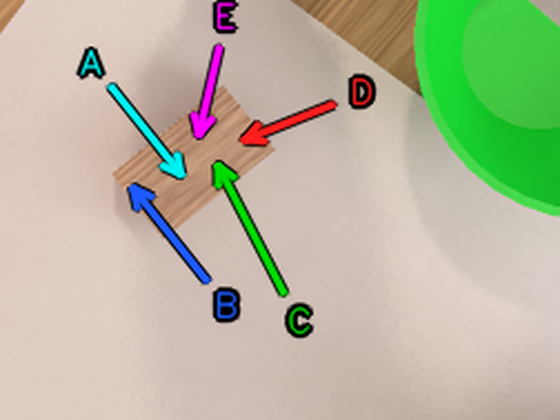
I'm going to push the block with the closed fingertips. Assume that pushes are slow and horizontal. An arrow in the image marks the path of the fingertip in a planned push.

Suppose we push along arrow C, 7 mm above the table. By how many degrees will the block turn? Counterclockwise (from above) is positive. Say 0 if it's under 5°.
18
